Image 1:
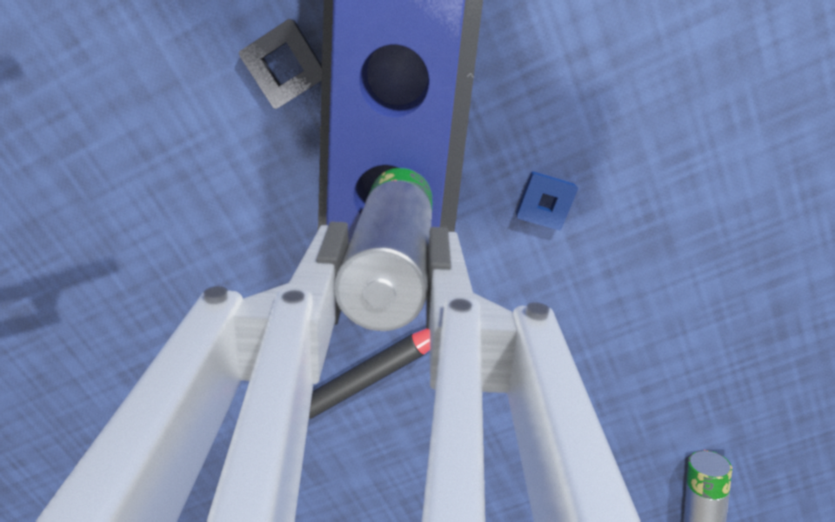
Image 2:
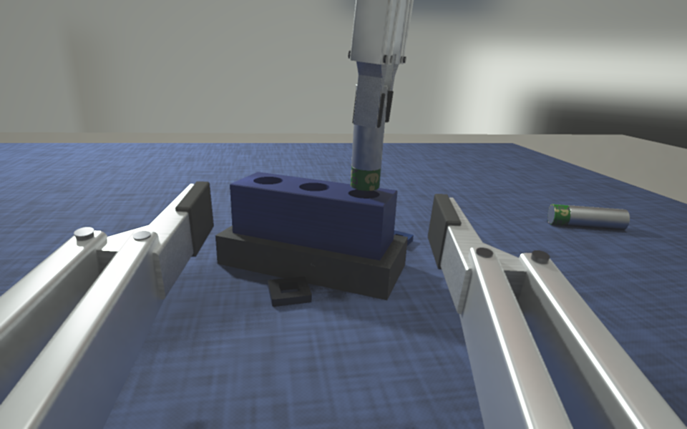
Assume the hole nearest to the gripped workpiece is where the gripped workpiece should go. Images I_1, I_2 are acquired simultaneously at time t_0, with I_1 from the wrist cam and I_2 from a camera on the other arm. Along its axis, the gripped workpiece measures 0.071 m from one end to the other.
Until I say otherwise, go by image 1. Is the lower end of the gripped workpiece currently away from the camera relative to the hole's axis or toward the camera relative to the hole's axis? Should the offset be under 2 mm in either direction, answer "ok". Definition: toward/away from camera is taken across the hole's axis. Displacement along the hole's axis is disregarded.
ok
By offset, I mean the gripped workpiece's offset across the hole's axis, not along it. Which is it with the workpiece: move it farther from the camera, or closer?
Move it farther from the camera, 1 mm.
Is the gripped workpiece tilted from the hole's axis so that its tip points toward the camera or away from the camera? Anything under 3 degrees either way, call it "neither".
neither
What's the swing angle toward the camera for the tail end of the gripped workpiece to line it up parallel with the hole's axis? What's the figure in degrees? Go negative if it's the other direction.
1
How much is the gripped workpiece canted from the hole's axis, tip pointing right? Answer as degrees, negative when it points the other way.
2
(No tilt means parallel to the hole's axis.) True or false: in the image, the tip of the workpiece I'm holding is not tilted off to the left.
True
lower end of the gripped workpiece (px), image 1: (401, 198)
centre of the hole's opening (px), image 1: (386, 196)
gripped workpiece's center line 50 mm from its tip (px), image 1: (388, 257)
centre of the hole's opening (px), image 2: (363, 193)
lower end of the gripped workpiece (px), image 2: (365, 186)
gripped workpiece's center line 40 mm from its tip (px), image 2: (368, 130)
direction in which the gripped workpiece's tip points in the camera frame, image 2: [-0.05, 0.92, 0.38]
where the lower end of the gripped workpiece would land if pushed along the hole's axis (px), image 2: (364, 191)
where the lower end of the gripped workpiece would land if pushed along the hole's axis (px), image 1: (401, 195)
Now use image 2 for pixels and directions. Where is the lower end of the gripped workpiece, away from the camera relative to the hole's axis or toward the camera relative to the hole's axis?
away
